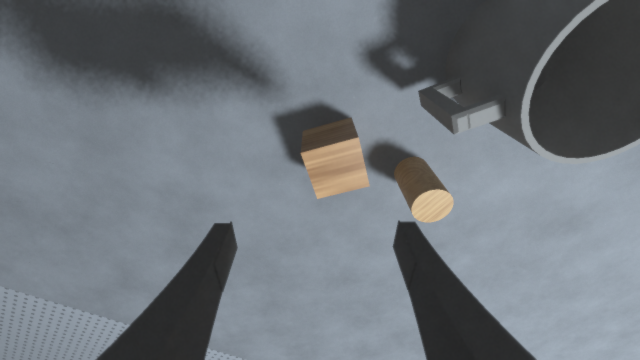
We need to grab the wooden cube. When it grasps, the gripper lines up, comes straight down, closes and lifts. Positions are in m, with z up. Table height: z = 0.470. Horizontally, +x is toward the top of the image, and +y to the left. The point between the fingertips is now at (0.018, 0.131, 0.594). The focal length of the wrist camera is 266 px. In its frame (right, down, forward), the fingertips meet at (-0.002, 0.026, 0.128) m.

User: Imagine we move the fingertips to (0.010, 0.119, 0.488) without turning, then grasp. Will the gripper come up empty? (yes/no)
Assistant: no

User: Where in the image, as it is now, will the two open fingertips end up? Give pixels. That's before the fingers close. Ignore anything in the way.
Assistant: (283, 152) and (376, 152)
